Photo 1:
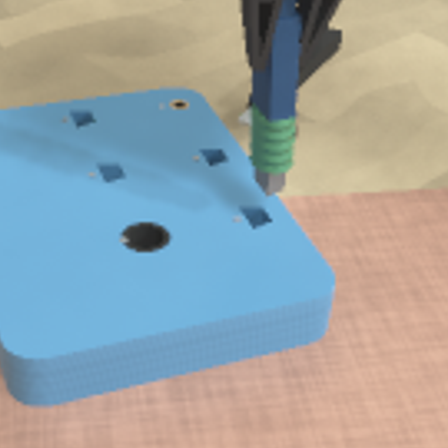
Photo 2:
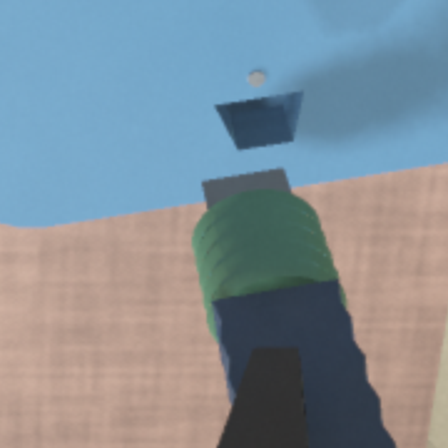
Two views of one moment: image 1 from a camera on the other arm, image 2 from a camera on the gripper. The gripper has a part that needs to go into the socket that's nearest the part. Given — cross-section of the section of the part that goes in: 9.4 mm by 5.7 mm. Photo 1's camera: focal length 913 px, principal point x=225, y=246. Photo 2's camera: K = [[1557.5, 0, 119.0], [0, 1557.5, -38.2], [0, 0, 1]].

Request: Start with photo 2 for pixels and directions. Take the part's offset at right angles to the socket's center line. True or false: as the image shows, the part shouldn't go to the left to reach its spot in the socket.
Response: True
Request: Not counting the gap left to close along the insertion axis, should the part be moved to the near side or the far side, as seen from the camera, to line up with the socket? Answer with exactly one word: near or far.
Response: near
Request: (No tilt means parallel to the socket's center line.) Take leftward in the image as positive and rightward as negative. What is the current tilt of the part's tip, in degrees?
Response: 2°
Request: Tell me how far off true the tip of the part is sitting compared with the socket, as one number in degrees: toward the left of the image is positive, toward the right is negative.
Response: 2°
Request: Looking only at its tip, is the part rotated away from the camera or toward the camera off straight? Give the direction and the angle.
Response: Away from the camera, 3°
